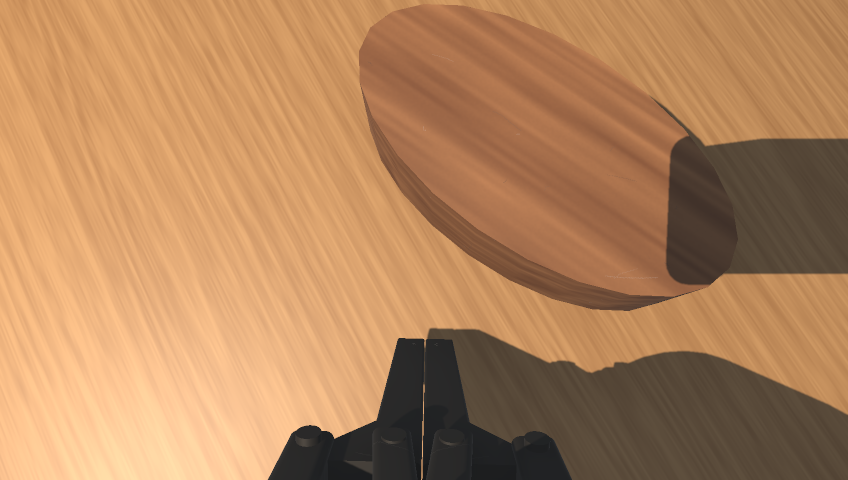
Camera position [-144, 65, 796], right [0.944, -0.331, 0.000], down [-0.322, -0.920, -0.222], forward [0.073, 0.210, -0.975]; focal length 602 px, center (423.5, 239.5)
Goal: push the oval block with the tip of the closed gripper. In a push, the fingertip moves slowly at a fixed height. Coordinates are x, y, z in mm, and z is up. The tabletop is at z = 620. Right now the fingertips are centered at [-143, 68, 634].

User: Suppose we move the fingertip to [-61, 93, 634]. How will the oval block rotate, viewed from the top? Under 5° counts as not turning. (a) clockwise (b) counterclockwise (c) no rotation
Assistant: b

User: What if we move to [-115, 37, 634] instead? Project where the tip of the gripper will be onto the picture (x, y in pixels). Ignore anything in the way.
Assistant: [566, 445]
